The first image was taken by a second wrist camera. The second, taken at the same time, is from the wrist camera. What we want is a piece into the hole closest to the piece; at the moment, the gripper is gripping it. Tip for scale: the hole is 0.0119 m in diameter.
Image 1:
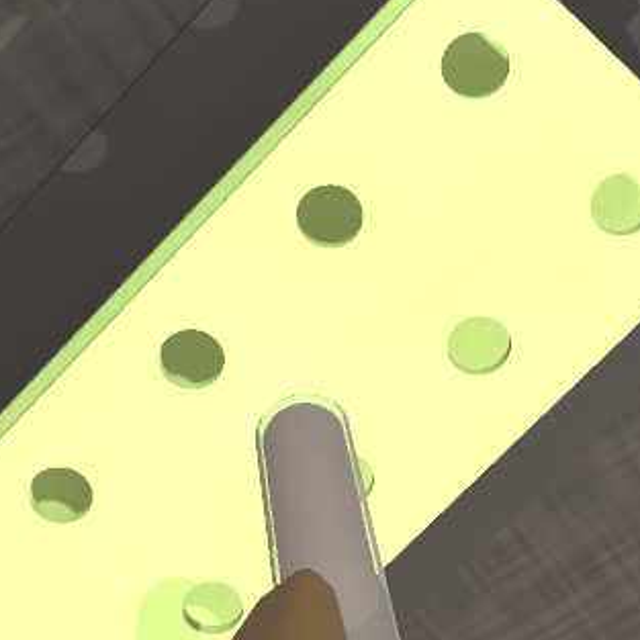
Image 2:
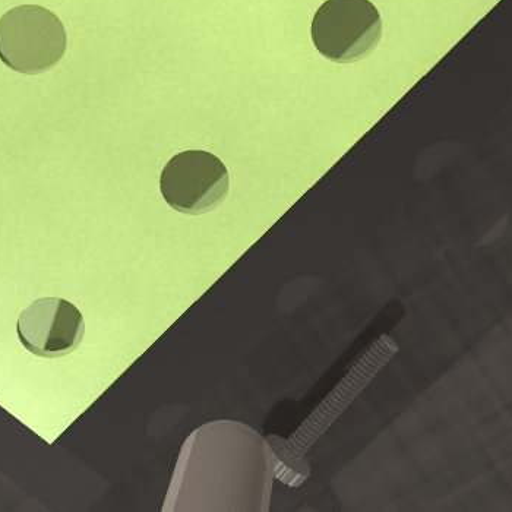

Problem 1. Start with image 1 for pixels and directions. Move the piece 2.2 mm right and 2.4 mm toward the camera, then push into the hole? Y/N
No. That move goes the wrong way. Swing the piece's tail end 8° left and 8° toward the camera, pivoting on its tip. Move the piece 2.2 mm right and 2.4 mm away from the camera. Then guide it straight in.
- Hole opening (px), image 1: [329, 216]
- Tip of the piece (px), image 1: [301, 429]
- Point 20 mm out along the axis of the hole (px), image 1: [328, 255]
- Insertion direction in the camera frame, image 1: [-0.07, -0.29, 0.95]
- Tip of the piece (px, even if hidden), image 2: [226, 462]
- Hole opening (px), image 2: [194, 182]
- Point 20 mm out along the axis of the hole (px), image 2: [196, 226]
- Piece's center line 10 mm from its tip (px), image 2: [218, 500]
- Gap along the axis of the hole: 84.5 mm
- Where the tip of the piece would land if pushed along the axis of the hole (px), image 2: [206, 196]
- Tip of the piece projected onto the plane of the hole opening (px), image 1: [317, 203]
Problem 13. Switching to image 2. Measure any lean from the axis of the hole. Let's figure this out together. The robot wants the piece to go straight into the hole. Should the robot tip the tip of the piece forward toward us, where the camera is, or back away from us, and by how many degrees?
Forward toward us, 9 degrees.
